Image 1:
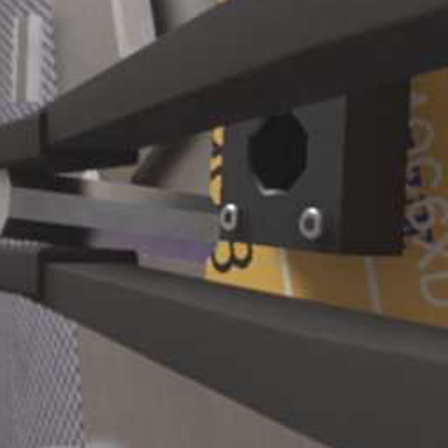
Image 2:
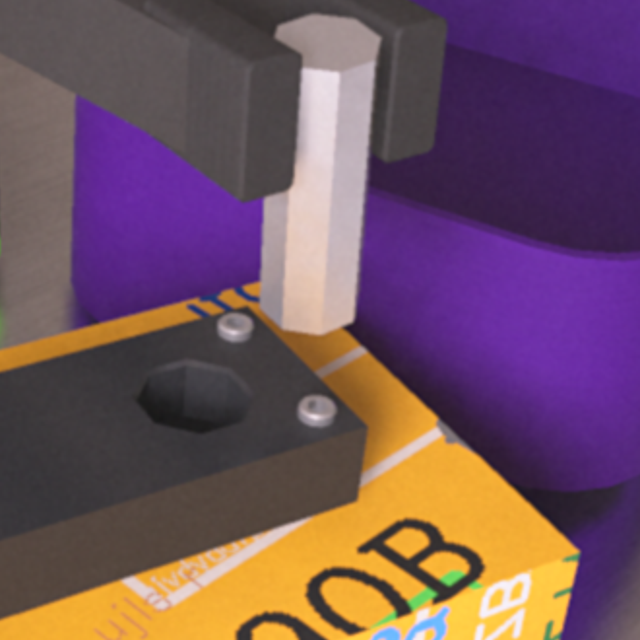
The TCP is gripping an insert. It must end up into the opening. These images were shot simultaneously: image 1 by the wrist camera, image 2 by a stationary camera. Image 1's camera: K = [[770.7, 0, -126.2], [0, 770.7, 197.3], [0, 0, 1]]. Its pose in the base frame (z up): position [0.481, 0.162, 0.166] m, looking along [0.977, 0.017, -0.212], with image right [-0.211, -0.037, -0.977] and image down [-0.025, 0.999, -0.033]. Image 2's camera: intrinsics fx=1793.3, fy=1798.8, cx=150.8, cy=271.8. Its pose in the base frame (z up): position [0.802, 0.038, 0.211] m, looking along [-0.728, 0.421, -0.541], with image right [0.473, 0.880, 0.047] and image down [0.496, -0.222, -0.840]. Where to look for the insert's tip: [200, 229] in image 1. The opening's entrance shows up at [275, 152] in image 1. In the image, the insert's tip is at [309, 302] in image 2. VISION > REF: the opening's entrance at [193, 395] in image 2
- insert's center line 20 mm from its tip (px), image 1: [110, 217]
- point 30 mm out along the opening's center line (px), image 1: [144, 145]
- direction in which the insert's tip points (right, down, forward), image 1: [0.98, 0.13, 0.15]
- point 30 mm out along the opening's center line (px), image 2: [206, 222]
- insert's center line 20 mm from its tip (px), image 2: [316, 191]
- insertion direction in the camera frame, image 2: [-0.05, 0.84, 0.54]
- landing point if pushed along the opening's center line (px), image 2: [300, 380]
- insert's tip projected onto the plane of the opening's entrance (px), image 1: [260, 231]
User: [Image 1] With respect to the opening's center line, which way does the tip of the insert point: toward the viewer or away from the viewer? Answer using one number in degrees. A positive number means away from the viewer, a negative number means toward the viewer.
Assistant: -3.6
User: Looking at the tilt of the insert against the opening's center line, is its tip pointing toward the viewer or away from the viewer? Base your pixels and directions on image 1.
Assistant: toward
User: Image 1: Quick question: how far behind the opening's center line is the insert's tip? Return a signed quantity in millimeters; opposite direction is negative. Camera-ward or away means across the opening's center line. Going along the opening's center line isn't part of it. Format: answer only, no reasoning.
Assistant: +3.4
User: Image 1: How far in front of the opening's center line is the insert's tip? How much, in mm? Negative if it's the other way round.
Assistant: -3.4
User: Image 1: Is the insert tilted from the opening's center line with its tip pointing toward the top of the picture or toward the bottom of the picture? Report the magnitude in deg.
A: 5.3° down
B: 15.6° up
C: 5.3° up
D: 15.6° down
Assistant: A
